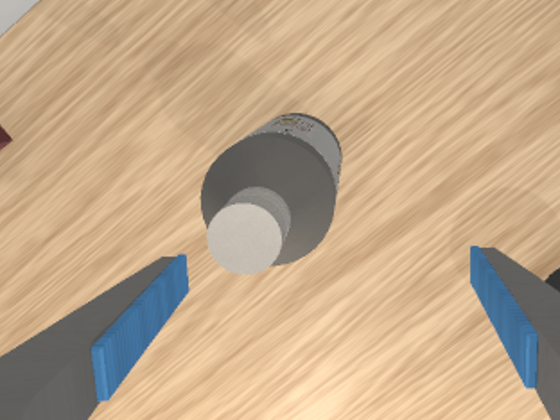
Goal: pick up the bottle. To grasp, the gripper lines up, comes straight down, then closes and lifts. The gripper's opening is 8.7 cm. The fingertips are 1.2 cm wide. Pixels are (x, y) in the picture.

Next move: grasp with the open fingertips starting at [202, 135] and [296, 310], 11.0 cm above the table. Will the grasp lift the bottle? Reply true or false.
true
